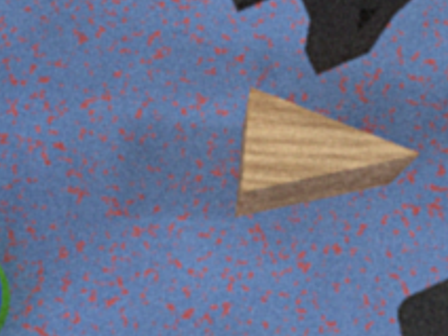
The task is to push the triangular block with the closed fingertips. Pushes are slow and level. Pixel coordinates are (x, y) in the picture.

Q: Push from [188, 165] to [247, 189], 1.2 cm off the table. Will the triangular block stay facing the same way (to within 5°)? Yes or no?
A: No
